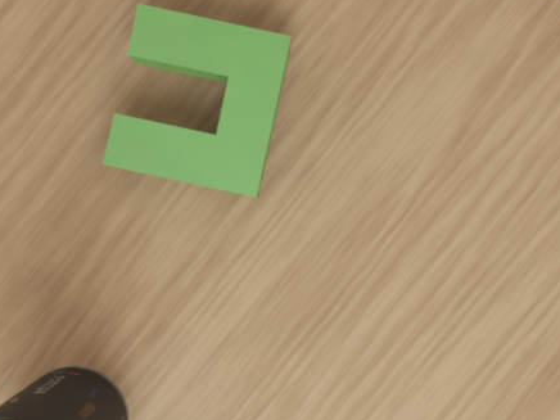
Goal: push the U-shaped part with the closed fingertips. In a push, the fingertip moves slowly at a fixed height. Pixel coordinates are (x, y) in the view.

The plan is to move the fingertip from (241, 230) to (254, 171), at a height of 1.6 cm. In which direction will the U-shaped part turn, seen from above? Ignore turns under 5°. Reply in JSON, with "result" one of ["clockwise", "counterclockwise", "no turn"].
{"result": "counterclockwise"}
